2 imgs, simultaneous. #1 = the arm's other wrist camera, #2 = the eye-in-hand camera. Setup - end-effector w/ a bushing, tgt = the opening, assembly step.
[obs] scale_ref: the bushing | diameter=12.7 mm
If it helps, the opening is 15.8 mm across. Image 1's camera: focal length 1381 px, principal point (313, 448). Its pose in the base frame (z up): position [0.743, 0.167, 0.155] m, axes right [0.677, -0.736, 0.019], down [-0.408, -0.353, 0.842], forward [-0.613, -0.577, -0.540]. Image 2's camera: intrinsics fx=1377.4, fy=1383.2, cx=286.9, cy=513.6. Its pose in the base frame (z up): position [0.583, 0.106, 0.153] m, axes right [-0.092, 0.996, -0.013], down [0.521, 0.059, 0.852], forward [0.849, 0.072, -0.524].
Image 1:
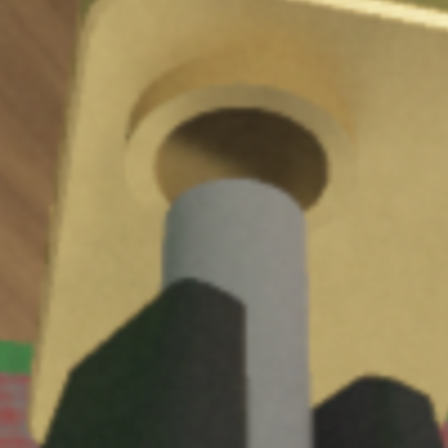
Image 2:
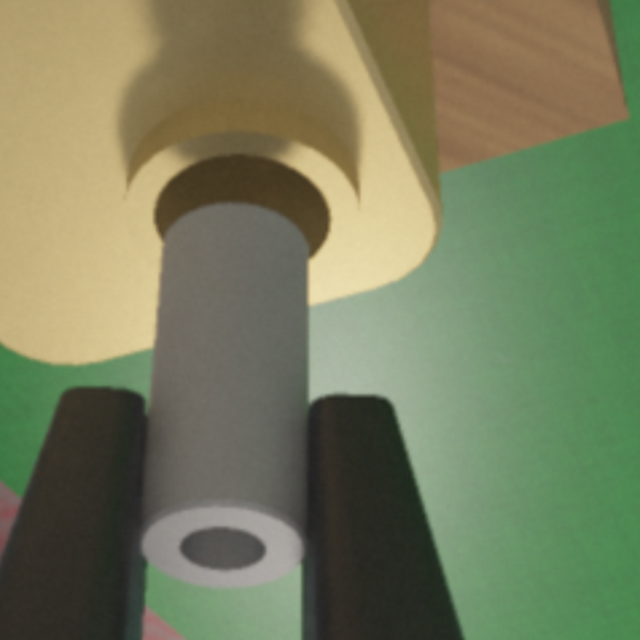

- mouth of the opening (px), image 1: (241, 172)
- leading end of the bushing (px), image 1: (235, 229)
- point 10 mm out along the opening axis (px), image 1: (240, 257)
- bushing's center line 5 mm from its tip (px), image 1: (234, 273)
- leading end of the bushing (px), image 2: (235, 256)
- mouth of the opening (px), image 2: (242, 221)
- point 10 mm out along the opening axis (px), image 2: (239, 308)
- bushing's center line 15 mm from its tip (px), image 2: (229, 398)
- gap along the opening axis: 5.5 mm
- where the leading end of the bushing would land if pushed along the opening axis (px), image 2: (237, 208)
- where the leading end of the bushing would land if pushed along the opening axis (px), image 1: (236, 183)
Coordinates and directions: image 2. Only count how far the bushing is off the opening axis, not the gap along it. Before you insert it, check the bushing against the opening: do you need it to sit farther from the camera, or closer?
Farther
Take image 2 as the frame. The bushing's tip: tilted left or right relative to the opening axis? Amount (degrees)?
0°
